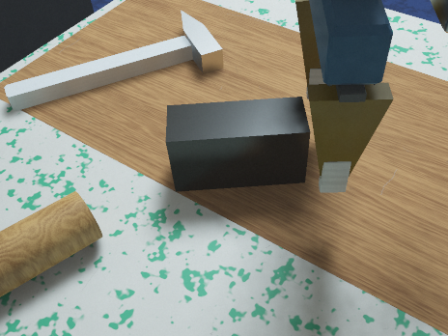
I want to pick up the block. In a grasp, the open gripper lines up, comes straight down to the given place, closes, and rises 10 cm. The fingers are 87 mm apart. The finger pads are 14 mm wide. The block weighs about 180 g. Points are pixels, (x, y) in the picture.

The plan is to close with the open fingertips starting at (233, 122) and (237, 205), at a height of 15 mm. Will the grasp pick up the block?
Yes
